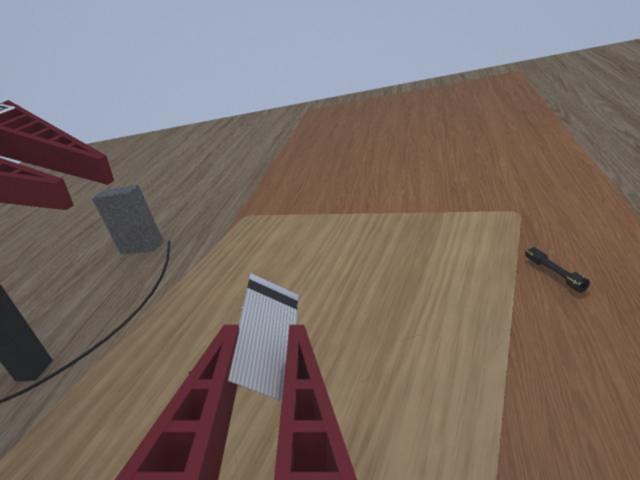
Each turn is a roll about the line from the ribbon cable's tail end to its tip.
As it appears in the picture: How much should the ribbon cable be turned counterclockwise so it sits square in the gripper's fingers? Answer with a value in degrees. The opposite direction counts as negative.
29.5
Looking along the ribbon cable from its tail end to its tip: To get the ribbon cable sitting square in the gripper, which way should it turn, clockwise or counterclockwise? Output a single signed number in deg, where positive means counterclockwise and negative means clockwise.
29.5
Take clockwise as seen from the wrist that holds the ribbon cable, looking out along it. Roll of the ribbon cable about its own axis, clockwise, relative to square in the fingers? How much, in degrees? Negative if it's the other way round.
29.5
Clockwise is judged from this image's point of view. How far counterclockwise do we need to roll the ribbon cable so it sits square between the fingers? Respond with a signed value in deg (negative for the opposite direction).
29.5
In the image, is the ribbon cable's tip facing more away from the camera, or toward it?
Away
